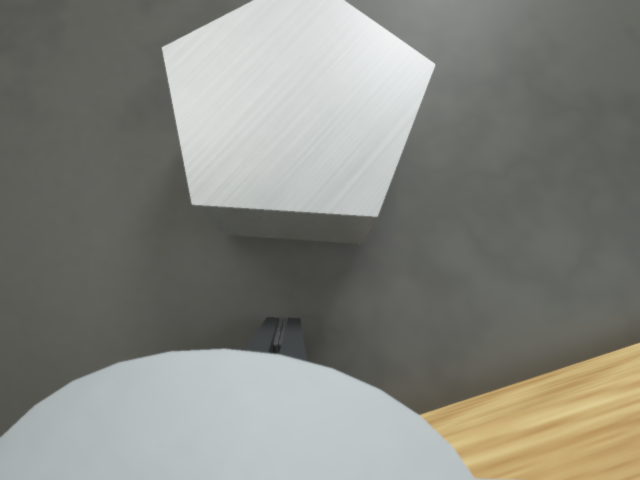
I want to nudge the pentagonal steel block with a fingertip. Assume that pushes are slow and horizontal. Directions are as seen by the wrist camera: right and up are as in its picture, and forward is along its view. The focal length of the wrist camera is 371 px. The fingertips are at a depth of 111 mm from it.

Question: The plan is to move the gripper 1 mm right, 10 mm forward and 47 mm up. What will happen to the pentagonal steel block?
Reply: It slides along with almost no turn.

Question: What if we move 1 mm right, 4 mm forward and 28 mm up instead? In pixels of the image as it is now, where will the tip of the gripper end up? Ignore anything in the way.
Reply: (288, 238)

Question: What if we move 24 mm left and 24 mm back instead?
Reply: (173, 356)
